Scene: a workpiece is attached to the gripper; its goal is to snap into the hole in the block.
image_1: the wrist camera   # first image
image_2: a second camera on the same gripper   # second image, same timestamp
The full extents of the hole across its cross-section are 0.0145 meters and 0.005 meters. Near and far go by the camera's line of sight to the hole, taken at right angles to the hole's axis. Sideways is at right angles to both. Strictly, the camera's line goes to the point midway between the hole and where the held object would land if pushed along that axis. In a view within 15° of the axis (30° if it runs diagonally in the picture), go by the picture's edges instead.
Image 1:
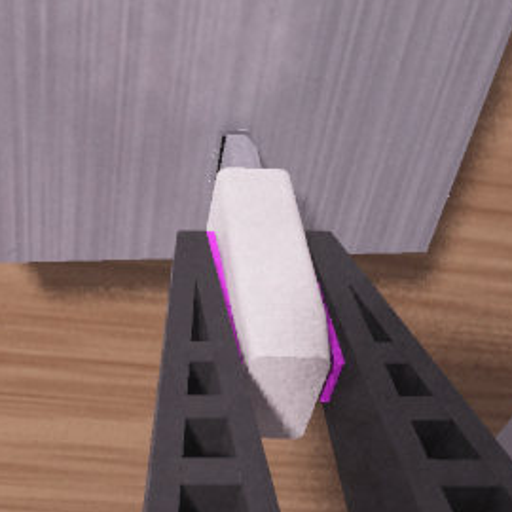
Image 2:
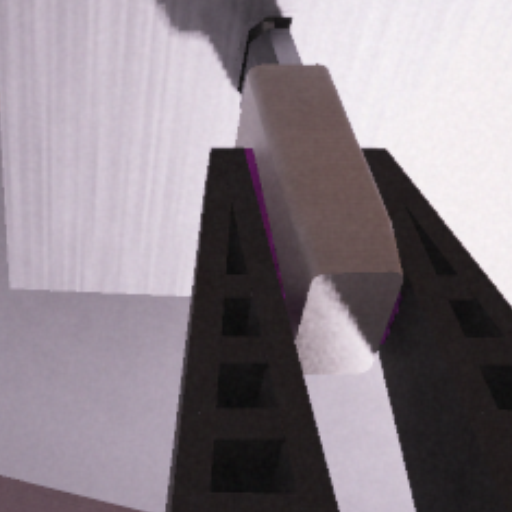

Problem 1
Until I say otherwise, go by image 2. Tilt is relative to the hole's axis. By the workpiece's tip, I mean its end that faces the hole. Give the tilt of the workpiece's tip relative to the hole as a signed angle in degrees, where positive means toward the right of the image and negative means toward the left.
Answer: -5.8°

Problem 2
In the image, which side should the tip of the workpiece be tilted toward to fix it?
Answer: Right

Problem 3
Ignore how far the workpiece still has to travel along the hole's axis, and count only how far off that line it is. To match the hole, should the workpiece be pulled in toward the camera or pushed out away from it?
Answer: Pulled in

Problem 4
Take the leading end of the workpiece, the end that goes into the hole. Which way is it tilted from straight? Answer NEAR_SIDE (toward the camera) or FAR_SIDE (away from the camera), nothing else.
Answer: FAR_SIDE

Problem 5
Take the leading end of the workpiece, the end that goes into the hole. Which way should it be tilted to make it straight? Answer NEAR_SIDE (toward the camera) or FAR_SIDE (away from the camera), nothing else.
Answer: NEAR_SIDE
